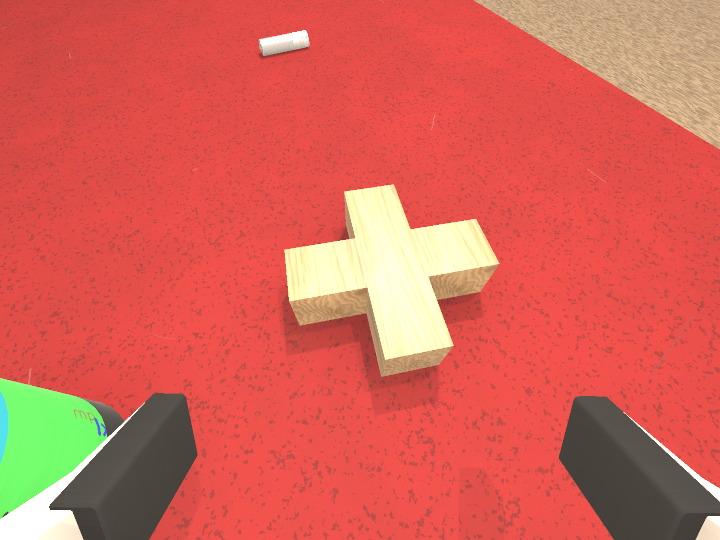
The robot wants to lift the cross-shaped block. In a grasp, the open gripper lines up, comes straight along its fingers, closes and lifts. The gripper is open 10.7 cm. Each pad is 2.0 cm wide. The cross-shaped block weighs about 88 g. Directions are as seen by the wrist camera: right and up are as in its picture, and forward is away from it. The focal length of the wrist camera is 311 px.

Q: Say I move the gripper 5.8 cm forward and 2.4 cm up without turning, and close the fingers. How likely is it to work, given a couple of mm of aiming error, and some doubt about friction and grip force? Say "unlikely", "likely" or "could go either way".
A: could go either way

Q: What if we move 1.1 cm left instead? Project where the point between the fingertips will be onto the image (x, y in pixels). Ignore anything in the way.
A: (338, 427)

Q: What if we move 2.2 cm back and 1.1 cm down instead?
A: (384, 529)

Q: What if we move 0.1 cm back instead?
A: (378, 428)
